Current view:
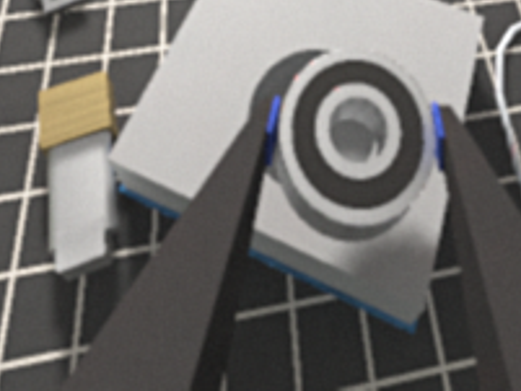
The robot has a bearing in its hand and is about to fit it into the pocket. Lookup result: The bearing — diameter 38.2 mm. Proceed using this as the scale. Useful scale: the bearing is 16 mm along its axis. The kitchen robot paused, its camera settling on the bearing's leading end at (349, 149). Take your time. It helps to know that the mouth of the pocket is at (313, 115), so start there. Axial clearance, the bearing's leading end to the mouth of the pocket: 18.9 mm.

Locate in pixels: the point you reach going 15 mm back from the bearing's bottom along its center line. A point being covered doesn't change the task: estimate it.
(357, 130)
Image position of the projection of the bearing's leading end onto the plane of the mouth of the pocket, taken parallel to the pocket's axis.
(346, 172)
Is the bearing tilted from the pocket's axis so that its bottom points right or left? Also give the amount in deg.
Left, 4°
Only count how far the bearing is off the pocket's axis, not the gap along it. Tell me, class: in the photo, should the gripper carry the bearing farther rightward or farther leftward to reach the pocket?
It should carry it farther leftward.
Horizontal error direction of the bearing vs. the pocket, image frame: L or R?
R
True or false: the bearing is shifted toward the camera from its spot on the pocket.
True
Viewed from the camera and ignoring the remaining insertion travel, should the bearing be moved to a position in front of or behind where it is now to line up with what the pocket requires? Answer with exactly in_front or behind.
behind
